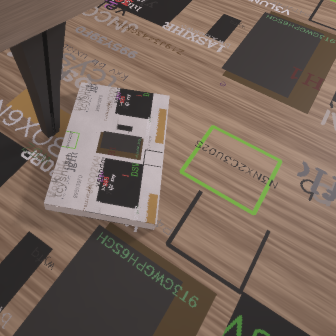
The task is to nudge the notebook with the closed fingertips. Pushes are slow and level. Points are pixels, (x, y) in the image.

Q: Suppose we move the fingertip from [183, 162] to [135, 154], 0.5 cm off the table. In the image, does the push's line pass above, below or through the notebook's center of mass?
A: Through it

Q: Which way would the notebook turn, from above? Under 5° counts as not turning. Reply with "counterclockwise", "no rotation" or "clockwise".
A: no rotation
